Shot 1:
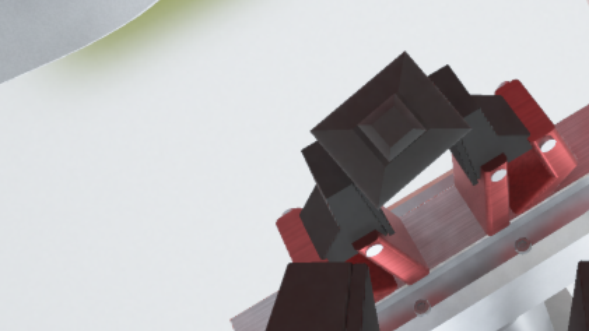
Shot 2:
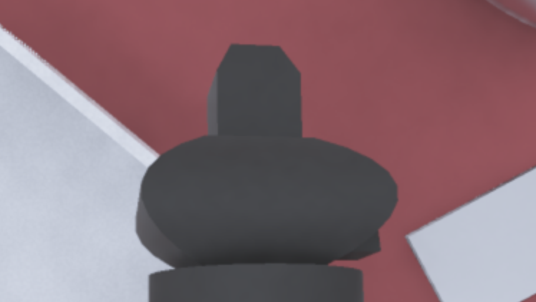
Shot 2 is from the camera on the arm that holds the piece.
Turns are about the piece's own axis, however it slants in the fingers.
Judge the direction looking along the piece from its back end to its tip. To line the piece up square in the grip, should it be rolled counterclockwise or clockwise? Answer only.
Counterclockwise
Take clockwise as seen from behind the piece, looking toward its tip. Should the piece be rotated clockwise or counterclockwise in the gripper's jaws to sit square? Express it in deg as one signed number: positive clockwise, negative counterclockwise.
-10
